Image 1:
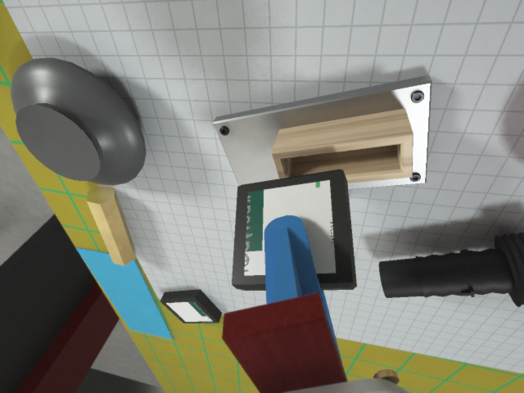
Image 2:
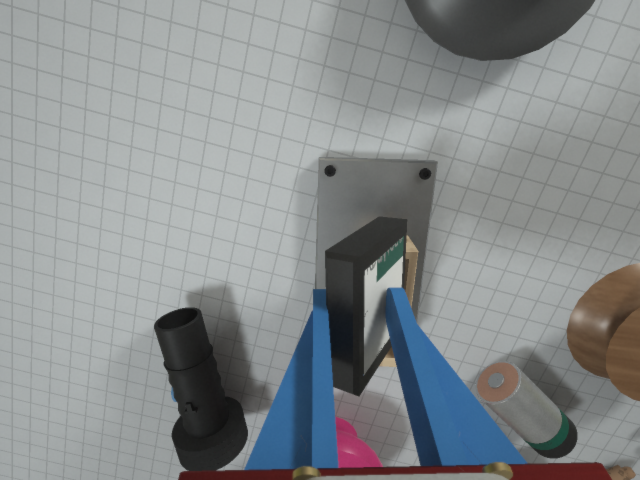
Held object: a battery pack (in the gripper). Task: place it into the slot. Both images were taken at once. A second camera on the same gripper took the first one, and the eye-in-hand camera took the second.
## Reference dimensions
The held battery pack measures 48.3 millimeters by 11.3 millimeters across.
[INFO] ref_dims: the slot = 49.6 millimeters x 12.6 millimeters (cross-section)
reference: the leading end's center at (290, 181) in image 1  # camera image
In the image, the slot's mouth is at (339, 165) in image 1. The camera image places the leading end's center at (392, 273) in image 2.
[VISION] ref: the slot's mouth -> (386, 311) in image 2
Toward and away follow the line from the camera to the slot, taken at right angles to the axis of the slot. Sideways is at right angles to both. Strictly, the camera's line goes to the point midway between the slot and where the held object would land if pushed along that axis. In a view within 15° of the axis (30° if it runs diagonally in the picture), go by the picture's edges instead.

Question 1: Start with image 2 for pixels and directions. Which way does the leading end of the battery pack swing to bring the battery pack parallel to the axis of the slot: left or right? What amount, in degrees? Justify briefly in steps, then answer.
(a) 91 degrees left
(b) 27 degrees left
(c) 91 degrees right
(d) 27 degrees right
Leading end at (392, 273)
30 mm back along its center line: (363, 305)
If it were straight, that would be at (406, 309)
The difference has a component of 40.1 px left
At about 2.97 px/mm, that's 40.1 / 2.97 = 13.5 mm
Its rear end leans asin(13.5 / 30) = 27° that way, so its leading end points right
Answer: b

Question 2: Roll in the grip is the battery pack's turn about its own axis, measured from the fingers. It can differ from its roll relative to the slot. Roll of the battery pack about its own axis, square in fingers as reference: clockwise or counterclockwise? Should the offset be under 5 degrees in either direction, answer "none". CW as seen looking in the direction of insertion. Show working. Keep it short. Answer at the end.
Across its leading end, its midline runs from (382, 272) to (402, 275)
Square in the fingers, that would run from (382, 271) to (402, 275)
So it's rolled about 1° counterclockwise
Answer: none

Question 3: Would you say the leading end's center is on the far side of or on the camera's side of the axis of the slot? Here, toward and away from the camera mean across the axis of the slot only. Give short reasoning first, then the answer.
Image 2: leading end at (392, 273), slot at (386, 311)
Image 1: leading end at (290, 181), slot at (339, 165)
Let g be the gap along the axis, d the offset away from image 2's camera, and s the offset to the right in image 2
s ≈ 7.5 mm
In image 2 it looks -14.2 mm out along the axis: 0.5 g + 0.86 d - 0.04 s = -14.2
In image 1 it looks 7.5 mm out along the axis: 0.57 g - 0.42 d - 0.71 s = 7.5
Solving: g = 7.4 mm, d = -20.5 mm
Answer: Camera's side

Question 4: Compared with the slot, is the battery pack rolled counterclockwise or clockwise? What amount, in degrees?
3 degrees counterclockwise
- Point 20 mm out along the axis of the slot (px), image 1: (338, 193)
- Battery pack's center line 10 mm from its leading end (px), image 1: (290, 201)
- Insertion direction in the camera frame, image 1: [0.22, -0.65, 0.73]
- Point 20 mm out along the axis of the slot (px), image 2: (394, 336)
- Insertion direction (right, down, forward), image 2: [0.04, -0.31, 0.95]
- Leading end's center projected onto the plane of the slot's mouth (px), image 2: (389, 267)
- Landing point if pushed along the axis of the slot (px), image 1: (292, 171)

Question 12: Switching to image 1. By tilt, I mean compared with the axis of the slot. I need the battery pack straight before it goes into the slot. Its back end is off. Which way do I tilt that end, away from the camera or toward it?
Toward the camera.

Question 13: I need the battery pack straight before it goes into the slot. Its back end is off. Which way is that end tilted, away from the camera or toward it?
Away from the camera.
